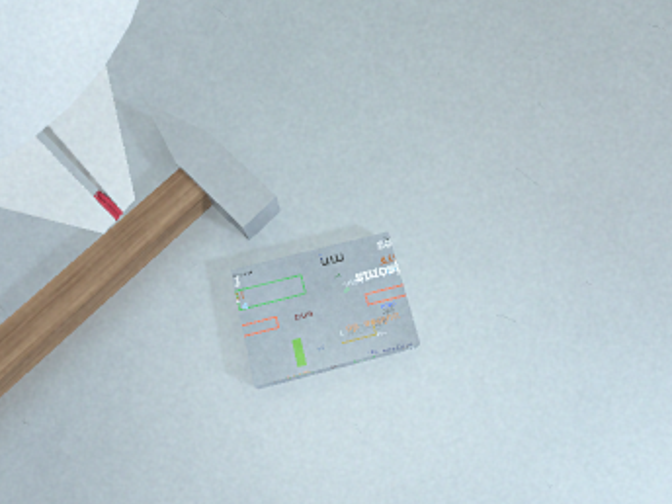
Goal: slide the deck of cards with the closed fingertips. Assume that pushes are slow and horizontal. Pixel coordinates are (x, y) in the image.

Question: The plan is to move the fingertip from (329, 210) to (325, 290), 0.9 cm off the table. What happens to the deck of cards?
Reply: It slides along with almost no turn.
